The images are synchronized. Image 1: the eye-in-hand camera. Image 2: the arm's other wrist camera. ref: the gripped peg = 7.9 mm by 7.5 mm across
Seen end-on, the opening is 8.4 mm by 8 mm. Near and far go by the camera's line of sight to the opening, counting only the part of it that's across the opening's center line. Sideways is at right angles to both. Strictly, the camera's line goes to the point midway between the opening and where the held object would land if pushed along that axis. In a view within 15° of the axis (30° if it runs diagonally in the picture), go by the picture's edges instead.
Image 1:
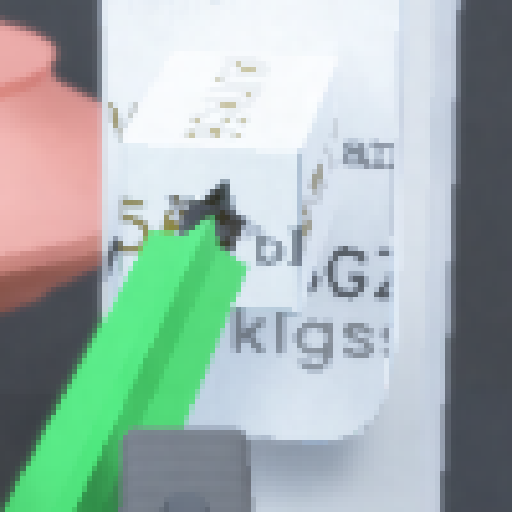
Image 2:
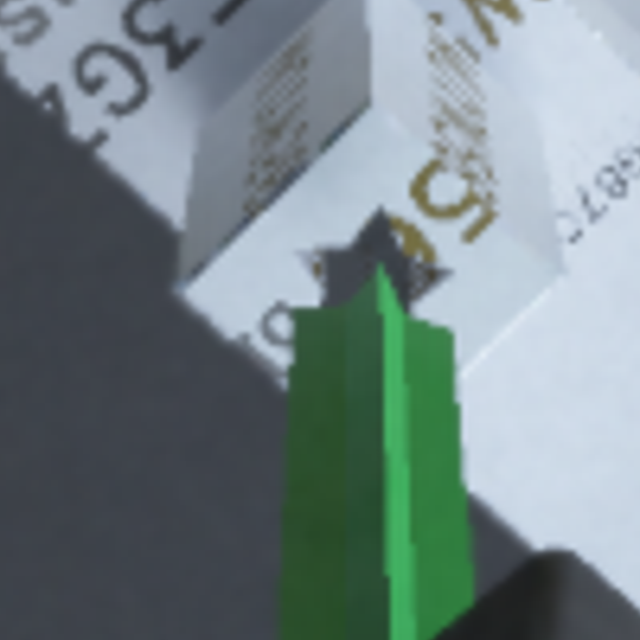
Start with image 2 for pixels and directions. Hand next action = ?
It's lined up and straight, so push it straight in.

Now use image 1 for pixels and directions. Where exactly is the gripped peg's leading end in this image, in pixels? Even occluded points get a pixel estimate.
(194,263)

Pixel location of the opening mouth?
(210,227)

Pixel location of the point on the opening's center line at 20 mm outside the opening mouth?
(169,314)

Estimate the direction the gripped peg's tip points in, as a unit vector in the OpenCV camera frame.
[0.16, -0.25, 0.95]

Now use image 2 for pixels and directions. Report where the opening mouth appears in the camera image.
(370,285)

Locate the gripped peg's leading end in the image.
(369,344)

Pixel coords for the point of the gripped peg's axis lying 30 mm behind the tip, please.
(373,607)

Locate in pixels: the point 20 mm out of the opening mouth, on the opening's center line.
(372,436)

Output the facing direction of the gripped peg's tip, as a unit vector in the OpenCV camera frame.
[-0.11, -0.23, 0.97]

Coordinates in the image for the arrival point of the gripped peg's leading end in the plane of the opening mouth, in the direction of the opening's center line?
(368,285)

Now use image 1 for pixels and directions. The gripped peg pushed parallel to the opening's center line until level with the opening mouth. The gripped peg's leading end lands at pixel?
(210,228)
